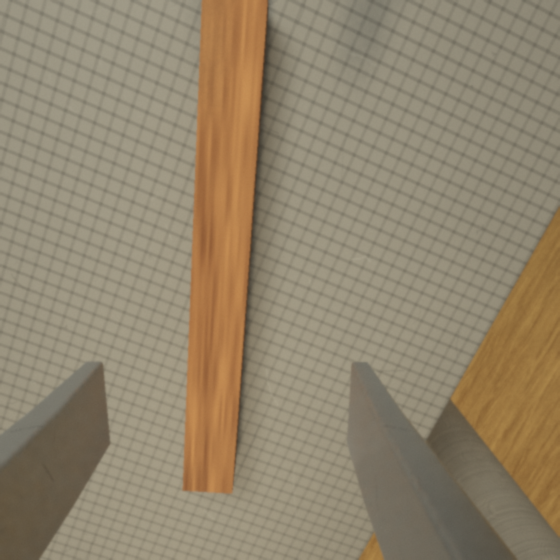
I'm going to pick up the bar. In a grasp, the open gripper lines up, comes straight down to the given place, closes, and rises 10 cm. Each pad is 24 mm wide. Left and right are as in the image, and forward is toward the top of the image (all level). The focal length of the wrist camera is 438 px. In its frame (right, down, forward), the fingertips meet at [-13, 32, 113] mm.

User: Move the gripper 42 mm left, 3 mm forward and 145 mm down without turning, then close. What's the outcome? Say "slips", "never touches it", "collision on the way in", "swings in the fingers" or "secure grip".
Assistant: collision on the way in

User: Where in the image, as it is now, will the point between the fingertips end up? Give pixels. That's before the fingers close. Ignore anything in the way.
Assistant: [178, 269]
